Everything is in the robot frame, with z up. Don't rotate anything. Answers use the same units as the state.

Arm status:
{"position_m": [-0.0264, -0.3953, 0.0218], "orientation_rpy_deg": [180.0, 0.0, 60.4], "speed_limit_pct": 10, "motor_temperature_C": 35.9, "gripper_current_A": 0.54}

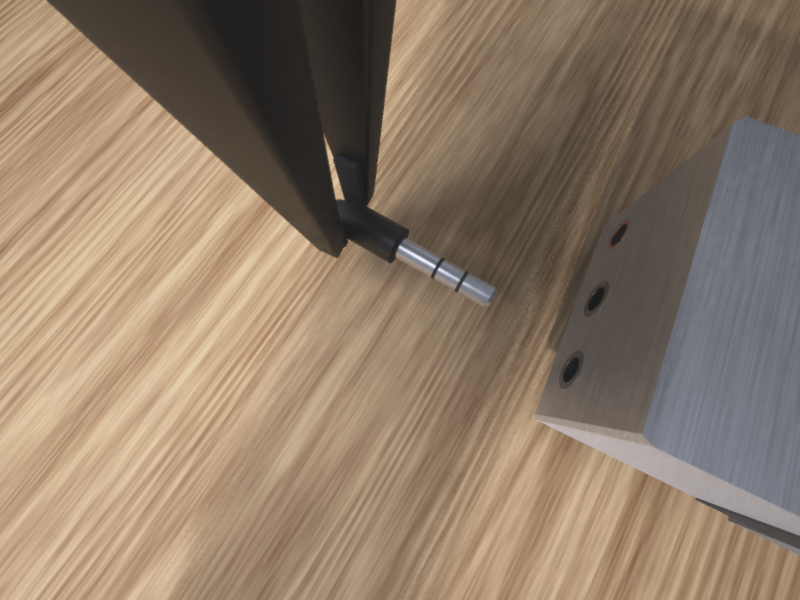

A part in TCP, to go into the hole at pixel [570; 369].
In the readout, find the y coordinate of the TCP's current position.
-0.3953 m

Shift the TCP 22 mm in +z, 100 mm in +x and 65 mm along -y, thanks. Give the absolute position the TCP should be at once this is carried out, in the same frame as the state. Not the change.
[0.0736, -0.4603, 0.0438]

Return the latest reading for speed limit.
10%
